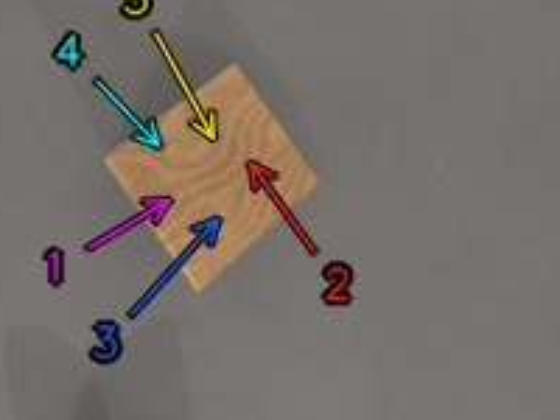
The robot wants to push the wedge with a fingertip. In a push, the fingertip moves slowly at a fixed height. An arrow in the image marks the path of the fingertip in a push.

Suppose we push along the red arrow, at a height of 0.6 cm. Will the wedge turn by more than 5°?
Yes.
